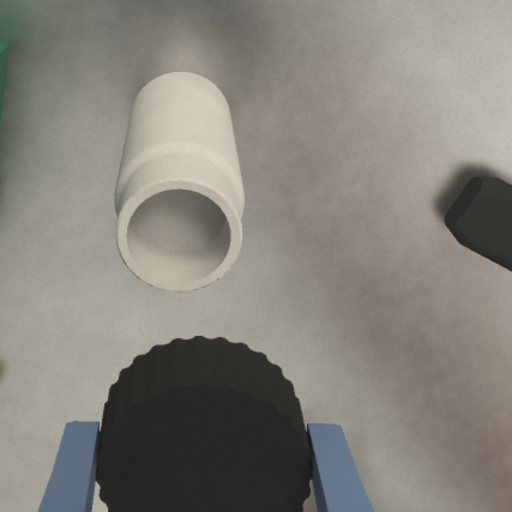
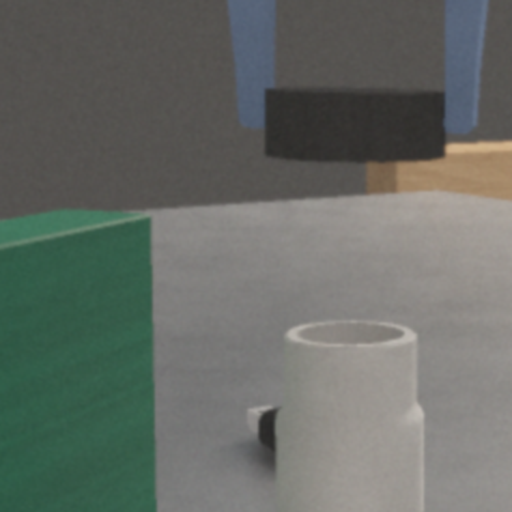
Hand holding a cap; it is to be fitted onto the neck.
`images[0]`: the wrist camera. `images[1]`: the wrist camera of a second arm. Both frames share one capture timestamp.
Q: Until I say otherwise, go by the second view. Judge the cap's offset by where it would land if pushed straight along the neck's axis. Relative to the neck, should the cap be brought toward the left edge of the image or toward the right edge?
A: It should be brought toward the left edge.

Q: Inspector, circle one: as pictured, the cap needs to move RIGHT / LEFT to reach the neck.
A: Left

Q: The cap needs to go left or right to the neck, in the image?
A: Left

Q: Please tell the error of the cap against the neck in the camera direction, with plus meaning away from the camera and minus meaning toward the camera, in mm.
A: -15.6 mm
